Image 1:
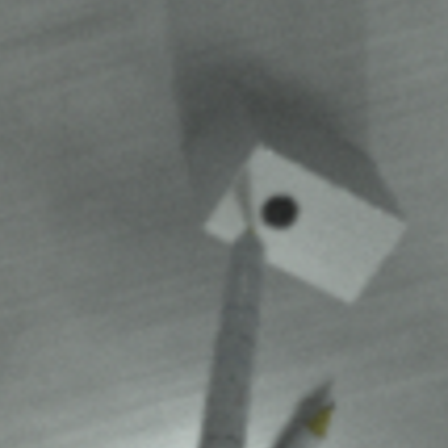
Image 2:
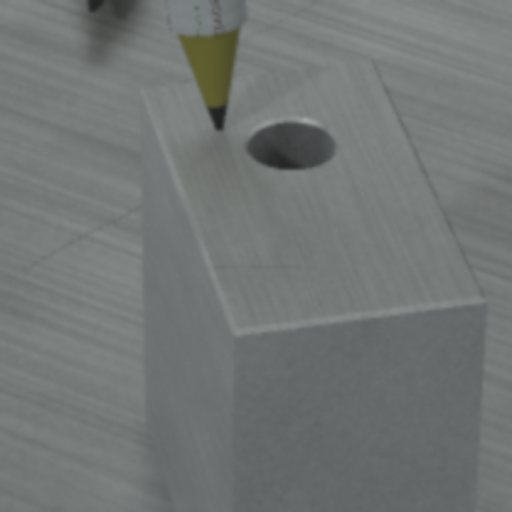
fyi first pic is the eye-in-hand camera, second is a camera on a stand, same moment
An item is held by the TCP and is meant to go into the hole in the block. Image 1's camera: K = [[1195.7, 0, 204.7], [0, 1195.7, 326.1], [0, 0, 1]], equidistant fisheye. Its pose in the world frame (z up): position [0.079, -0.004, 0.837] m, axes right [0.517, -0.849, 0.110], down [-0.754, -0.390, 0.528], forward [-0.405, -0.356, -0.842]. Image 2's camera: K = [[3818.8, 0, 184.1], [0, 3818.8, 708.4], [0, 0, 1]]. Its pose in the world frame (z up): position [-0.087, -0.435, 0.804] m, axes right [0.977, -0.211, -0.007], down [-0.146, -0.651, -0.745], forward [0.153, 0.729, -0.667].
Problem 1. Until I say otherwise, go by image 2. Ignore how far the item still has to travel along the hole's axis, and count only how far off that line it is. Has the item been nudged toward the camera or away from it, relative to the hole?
Away from it
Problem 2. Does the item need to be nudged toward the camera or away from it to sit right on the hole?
Toward it
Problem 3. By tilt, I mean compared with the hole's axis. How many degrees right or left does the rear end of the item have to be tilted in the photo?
6° right.
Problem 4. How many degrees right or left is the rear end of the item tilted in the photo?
6° left.
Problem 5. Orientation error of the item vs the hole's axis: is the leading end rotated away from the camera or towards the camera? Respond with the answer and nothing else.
Towards
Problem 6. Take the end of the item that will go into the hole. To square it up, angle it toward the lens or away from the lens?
Away from the lens
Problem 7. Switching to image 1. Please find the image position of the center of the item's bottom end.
[251, 228]
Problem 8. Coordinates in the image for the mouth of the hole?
[280, 212]
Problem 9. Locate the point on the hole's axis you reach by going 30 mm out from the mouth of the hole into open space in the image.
[302, 273]
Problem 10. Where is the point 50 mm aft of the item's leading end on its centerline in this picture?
[237, 328]
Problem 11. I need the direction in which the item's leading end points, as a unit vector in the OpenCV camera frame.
[0.09, -0.48, 0.87]
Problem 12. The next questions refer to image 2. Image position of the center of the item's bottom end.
[219, 129]
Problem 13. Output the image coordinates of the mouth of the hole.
[291, 143]
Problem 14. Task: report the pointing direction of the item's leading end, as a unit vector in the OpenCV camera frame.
[0.10, 0.85, 0.52]
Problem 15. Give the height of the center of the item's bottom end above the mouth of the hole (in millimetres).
0.2 mm
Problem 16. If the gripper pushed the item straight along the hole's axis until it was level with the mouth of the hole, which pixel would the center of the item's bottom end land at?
[219, 130]
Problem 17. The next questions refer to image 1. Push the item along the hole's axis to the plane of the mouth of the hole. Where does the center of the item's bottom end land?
[251, 227]
